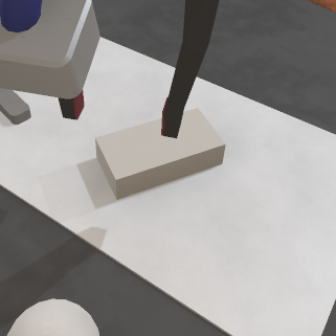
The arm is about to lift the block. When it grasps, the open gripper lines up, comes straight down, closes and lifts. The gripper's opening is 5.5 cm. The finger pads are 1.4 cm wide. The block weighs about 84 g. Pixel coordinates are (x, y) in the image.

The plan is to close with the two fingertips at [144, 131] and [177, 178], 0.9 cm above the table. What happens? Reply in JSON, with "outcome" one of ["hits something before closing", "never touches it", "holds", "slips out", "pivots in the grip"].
{"outcome": "holds"}
